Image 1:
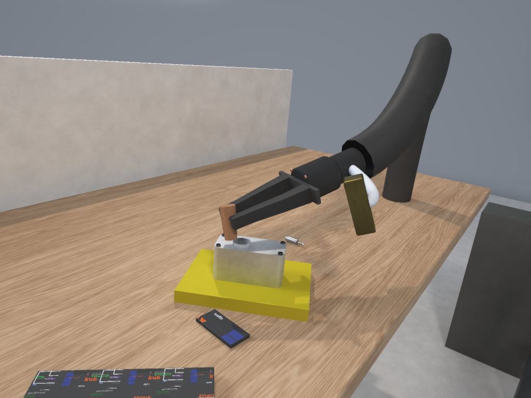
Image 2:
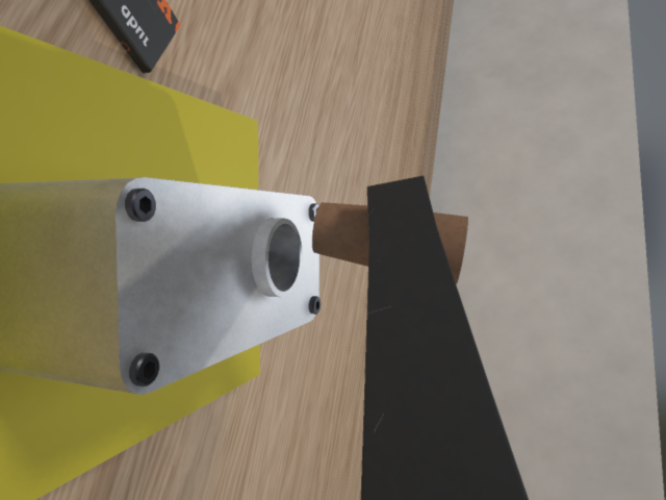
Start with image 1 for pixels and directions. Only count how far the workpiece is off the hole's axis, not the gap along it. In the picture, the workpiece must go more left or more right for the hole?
More right
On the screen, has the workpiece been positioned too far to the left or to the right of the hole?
It has been positioned too far to the left.
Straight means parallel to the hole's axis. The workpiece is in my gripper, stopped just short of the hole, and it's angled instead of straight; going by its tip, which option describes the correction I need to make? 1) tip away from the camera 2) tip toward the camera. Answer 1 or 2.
1
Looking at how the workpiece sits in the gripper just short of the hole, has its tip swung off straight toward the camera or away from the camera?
Its tip has swung 11° toward the camera.
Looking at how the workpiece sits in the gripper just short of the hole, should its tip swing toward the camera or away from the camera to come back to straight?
Its tip should swing 11° away from the camera.
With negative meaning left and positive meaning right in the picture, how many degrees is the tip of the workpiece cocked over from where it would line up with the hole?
10°
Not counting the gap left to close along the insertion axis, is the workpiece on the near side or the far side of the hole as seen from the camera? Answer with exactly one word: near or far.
near
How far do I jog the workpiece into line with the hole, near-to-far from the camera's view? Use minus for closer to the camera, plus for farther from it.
+6 mm
